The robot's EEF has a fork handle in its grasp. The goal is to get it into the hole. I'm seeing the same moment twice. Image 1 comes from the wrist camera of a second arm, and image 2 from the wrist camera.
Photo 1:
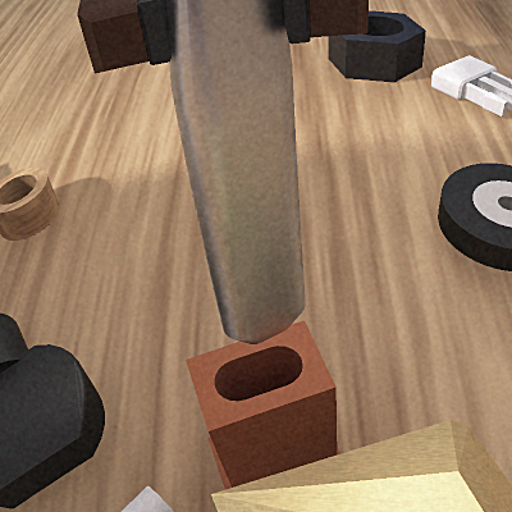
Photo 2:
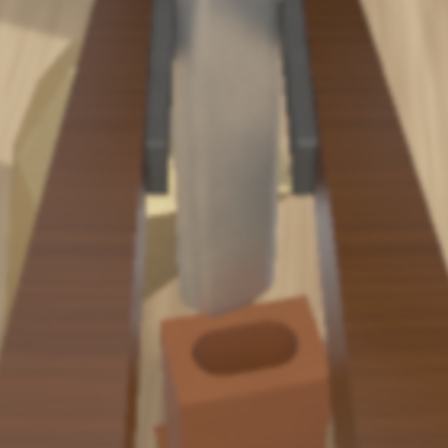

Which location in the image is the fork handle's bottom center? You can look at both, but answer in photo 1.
(266, 328)
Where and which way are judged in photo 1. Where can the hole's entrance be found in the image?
(258, 372)
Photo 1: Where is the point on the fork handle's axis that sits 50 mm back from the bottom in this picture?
(231, 65)
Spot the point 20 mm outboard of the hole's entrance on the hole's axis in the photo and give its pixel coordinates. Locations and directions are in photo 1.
(244, 306)
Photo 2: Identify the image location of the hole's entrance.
(245, 347)
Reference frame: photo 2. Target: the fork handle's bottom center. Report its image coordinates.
(228, 300)
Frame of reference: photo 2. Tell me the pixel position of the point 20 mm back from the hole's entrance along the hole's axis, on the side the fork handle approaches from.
(247, 271)
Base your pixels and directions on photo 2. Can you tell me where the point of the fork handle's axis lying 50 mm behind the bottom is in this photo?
(227, 67)
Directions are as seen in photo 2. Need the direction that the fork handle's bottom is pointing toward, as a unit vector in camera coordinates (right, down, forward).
[0.02, 0.80, 0.59]
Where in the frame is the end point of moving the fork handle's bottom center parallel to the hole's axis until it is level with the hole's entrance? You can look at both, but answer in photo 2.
(227, 348)
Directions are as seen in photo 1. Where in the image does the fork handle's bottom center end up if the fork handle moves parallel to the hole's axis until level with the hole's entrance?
(273, 369)
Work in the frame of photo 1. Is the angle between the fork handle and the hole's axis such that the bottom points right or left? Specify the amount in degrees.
left, 1°
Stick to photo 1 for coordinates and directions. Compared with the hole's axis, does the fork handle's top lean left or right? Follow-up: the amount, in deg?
right, 1°
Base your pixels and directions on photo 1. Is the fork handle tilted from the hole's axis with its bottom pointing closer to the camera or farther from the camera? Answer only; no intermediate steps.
closer
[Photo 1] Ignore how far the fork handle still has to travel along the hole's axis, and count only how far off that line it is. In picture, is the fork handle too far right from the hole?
Yes
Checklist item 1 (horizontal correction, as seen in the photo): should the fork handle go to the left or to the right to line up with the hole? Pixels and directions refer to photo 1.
Left
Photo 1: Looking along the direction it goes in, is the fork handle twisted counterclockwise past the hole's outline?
Yes.
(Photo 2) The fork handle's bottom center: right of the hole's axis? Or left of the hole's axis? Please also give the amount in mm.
left, 3.0 mm
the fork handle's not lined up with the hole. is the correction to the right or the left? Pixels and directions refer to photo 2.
to the right
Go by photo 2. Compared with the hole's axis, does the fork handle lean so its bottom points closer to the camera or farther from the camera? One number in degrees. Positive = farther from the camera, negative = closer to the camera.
+2
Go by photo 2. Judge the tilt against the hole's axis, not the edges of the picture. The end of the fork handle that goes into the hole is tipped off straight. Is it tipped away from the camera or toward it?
away
